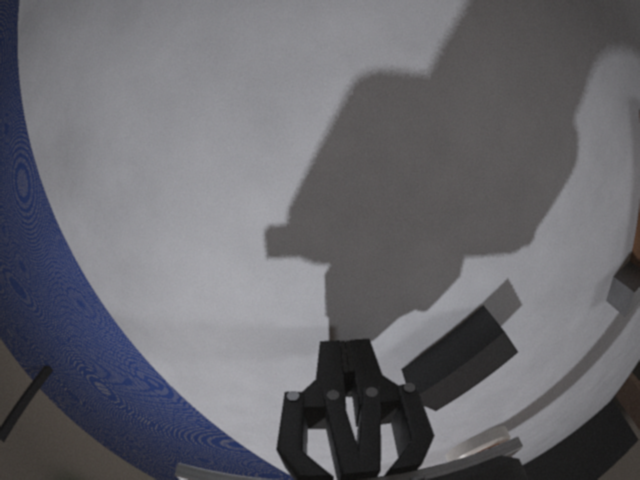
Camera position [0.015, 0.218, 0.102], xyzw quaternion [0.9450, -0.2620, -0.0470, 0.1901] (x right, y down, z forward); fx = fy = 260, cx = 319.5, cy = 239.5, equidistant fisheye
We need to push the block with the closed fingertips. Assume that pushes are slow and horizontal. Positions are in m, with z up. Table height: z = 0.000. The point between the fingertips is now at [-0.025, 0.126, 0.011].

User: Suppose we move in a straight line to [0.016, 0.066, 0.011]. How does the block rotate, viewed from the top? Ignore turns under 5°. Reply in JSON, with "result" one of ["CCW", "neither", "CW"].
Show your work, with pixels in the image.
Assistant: The push goes from [344, 354] to [444, 376].
In the image, it goes mostly right.
The center of mass is at [460, 362].
The push's line passes below the center of mass.
Pushing right, below the center of mass, turns it counterclockwise.
Answer: {"result": "CCW"}

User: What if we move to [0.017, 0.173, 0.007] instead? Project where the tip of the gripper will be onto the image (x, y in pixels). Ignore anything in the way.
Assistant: [378, 236]
